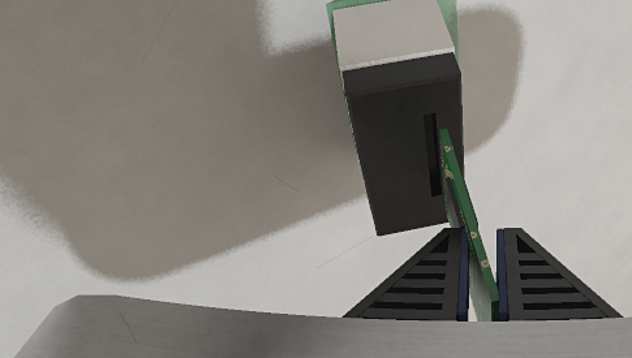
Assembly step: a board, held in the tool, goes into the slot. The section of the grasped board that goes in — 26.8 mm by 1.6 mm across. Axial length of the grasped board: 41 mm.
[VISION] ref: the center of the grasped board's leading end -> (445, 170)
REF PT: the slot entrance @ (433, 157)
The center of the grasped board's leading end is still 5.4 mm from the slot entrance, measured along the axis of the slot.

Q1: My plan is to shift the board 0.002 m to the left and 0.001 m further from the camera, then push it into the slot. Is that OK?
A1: Yes. It's already straight, so go ahead.
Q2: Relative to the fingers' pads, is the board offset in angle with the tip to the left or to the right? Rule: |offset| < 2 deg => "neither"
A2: left
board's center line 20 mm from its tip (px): (466, 243)
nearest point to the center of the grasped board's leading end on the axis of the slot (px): (438, 175)
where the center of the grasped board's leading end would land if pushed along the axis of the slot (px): (440, 153)
